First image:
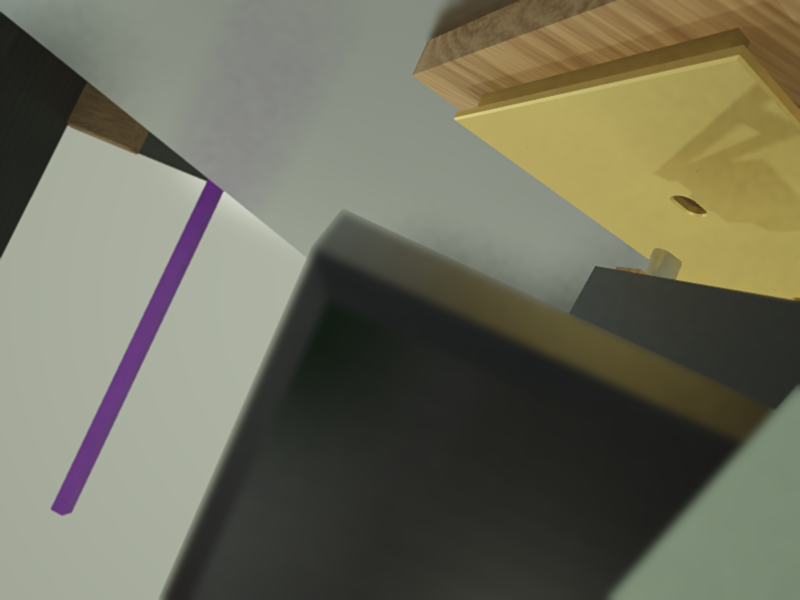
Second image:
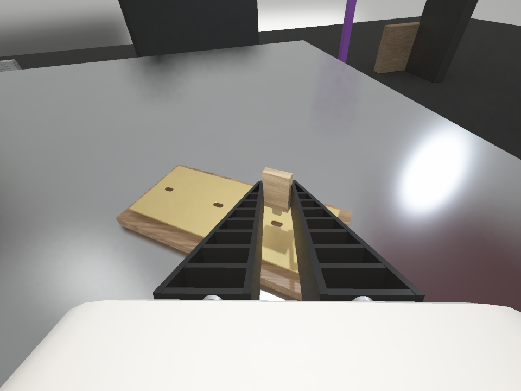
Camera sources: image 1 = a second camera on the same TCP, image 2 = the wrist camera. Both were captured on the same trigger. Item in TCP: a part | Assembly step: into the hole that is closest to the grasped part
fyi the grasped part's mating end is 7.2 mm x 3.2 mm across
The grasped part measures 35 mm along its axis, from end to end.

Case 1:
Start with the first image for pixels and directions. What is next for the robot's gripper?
It's lined up and straight, so slide it straight in.

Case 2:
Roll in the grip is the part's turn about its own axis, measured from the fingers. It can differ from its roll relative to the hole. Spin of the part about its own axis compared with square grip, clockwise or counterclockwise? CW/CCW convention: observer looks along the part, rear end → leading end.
clockwise
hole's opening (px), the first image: [689, 206]
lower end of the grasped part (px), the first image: [668, 255]
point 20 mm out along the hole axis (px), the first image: [651, 301]
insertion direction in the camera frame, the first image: [0.40, -0.91, 0.09]
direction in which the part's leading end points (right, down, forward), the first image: [0.40, -0.91, 0.09]
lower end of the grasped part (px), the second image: [276, 213]
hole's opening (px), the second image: [276, 223]
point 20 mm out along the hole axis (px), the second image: [276, 203]
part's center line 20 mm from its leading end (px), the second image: [277, 191]
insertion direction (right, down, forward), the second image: [0.04, 0.74, 0.68]
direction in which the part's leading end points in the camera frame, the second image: [0.04, 0.73, 0.68]
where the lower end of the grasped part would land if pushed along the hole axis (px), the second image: [276, 223]
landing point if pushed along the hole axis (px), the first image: [688, 206]
